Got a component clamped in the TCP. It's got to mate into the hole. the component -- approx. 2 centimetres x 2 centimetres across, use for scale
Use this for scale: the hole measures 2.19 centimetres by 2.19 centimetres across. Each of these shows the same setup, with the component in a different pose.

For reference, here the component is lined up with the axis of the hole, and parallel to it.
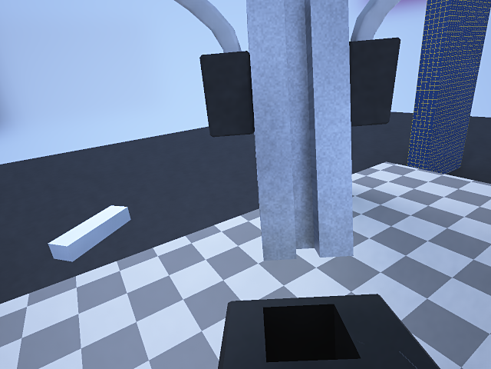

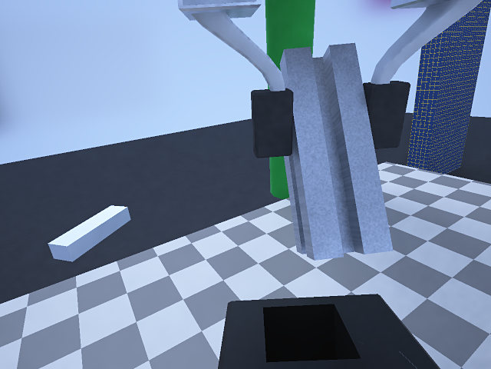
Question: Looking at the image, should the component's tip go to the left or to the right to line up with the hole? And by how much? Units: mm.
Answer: left, 10.0 mm

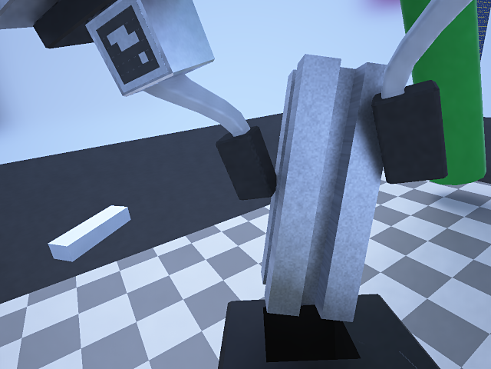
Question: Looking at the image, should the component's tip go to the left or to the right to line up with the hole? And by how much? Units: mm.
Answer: right, 0.6 mm

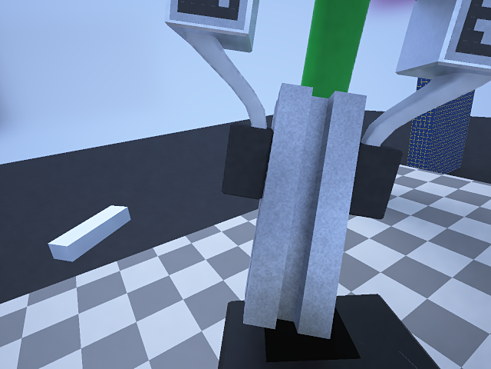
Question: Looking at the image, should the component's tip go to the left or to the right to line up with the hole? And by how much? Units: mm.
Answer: right, 5.9 mm

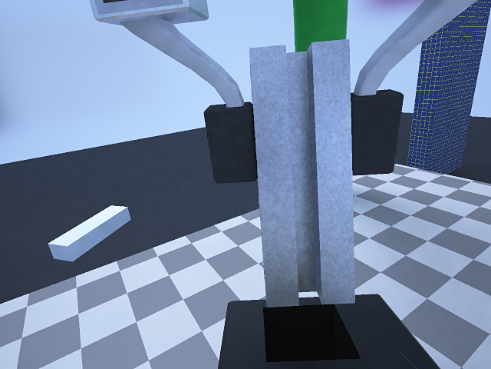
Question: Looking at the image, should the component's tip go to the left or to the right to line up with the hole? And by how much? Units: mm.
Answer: left, 0.1 mm

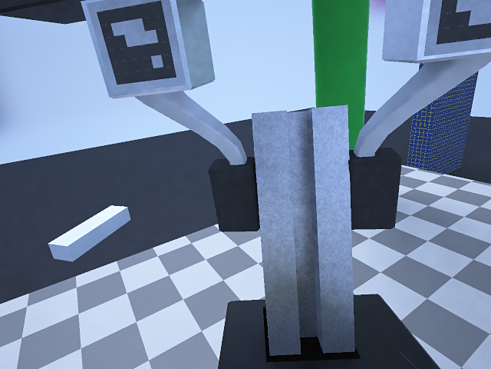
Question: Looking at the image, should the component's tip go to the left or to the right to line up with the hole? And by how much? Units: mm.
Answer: right, 0.1 mm

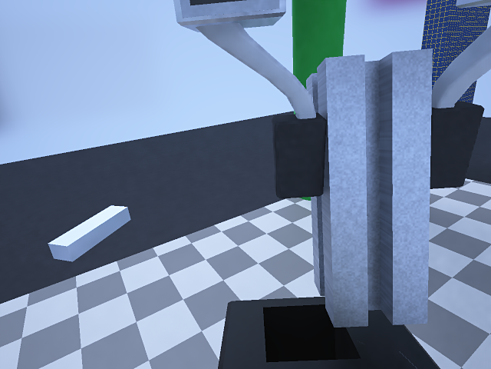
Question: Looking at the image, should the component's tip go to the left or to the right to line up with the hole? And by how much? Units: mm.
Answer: left, 14.7 mm

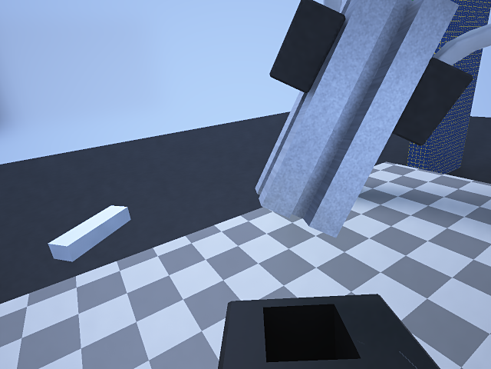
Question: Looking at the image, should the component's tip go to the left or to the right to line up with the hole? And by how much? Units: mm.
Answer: right, 2.1 mm
